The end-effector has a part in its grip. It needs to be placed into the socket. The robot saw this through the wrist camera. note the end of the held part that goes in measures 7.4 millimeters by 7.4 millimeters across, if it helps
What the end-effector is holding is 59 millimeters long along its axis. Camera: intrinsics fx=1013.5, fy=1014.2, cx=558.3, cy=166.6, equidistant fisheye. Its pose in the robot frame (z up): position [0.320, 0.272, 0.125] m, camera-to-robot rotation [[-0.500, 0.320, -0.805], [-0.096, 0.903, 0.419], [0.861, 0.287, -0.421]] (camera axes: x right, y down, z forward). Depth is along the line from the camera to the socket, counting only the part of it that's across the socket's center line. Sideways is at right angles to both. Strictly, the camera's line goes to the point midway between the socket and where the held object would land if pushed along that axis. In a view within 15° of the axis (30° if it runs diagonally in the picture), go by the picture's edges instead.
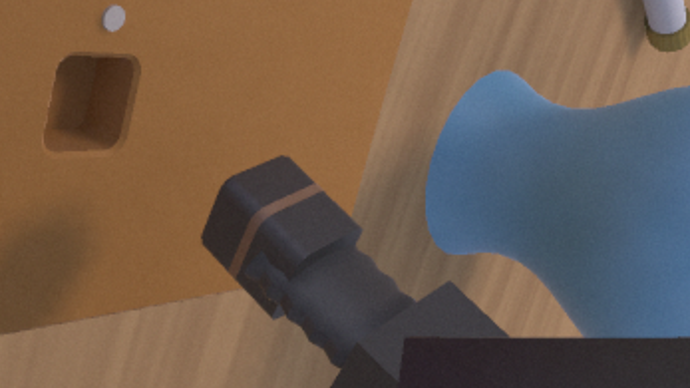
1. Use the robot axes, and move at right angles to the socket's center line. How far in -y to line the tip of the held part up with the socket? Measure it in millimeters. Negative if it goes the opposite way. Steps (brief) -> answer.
Move down in the image ≈ -0.3 mm, along [0.65, 0.76, -0.07]
Move away from the camera ≈ -7.4 mm, along [-0.76, 0.65, -0.03]
y: -0.3 × 0.76 + -7.4 × 0.65 = -5.0 mm
=> 5.0
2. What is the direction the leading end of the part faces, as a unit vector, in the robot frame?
[0.00, -0.43, -0.90]
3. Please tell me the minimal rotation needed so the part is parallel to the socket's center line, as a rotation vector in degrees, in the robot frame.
[22, 1, -1]
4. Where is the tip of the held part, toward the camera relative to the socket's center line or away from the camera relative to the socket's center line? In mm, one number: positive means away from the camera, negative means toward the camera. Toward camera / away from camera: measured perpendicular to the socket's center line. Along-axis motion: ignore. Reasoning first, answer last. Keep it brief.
Leading end at (243, 197), socket at (92, 106)
Gap along the axis ≈ 11.9 mm
Pushed straight in, it lands at (148, 143)
Its miss has a component of 66.7 px away from the camera
Scale that way ≈ 9.01 px/mm
Offset = 66.7 / 9.01 = 7.4 mm
=> 7.4
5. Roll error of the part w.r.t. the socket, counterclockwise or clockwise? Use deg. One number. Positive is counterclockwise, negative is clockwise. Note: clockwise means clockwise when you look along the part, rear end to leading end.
14
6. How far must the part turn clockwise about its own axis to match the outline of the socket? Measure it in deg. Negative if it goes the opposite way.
14
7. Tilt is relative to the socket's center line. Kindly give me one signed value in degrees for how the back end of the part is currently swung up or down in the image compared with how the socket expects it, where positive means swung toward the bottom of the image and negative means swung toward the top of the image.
+16°
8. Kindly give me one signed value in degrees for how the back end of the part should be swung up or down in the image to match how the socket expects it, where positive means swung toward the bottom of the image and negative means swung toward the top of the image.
-16°
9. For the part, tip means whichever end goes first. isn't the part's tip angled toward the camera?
yes
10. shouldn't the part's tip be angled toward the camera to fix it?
no
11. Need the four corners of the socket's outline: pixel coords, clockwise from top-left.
(62, 56), (140, 59), (120, 151), (43, 154)
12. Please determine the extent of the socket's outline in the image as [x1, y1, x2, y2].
[43, 56, 140, 154]
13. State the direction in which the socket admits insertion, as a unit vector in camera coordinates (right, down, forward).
[-0.84, -0.36, 0.41]
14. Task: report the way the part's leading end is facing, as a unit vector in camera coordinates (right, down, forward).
[-0.73, -0.65, 0.20]
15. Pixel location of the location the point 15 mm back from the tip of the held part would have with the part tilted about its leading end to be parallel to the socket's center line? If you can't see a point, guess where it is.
(393, 280)
